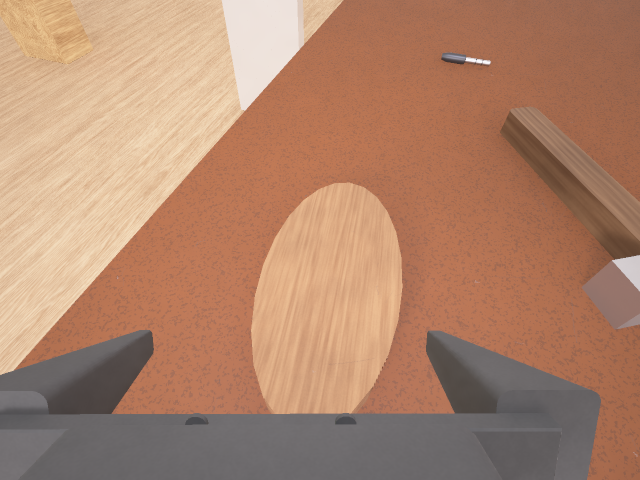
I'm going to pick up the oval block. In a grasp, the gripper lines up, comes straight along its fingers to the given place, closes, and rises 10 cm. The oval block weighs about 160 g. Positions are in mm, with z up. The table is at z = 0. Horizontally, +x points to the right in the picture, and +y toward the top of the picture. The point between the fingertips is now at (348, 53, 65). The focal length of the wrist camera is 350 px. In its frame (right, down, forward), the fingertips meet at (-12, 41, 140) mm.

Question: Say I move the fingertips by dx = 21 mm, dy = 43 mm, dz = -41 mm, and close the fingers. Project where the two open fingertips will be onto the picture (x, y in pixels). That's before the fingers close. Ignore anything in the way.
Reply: (239, 298) and (430, 298)

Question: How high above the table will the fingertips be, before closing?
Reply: 23 mm

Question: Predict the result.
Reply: It's held firmly, and lifts cleanly.
